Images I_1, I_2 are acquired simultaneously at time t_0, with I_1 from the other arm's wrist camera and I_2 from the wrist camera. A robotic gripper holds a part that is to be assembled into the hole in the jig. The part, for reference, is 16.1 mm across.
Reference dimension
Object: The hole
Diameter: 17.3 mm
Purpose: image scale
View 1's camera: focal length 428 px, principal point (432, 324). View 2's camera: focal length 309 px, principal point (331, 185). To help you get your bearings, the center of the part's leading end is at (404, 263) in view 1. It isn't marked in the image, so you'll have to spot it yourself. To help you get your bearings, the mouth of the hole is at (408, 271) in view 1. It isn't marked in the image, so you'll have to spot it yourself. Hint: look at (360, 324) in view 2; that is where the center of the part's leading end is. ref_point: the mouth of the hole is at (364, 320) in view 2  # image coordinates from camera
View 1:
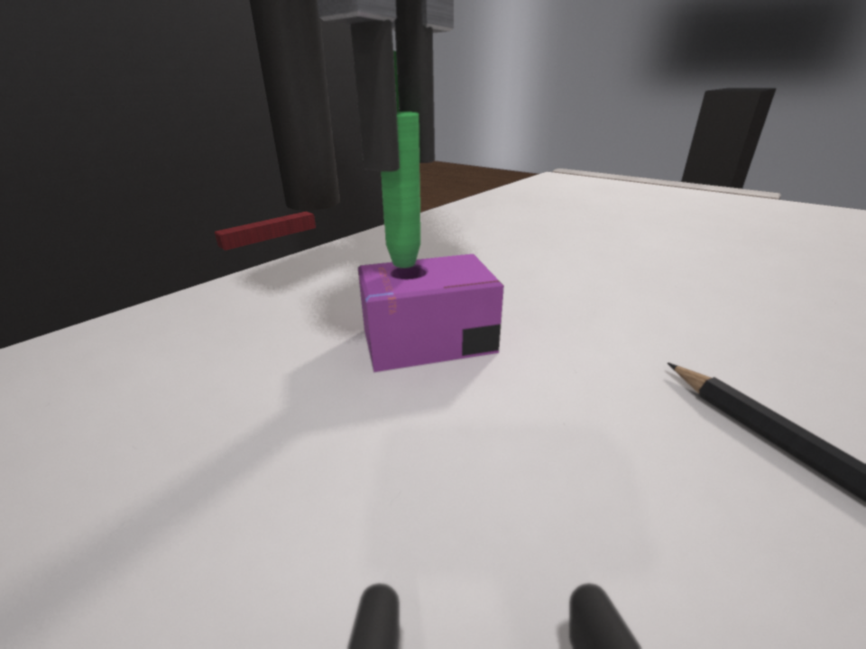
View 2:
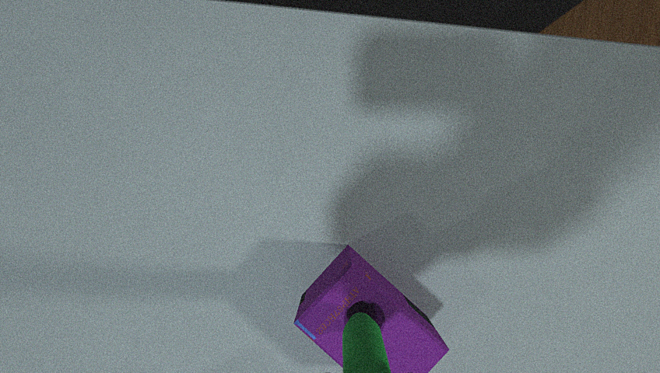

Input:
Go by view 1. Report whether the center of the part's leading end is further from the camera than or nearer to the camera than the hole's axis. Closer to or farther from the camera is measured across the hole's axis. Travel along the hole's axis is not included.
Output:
Nearer
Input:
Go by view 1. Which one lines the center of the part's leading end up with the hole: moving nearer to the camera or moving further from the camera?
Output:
Further
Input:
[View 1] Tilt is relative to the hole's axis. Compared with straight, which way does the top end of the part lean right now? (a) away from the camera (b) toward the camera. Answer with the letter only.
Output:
b
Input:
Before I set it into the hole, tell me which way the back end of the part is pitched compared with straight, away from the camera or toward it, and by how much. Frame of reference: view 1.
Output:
Toward the camera by 2°
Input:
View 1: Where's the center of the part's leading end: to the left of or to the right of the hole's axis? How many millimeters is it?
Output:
Left, 1.7 mm
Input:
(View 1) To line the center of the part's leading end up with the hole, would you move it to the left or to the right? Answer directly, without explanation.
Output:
Right
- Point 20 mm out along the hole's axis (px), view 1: (406, 230)
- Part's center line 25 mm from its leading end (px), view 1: (401, 209)
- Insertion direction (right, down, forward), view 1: [0.01, 0.87, 0.50]
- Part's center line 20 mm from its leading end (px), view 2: (363, 349)
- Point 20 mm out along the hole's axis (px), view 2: (369, 342)
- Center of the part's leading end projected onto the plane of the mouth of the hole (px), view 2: (359, 319)
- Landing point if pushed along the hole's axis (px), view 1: (404, 272)
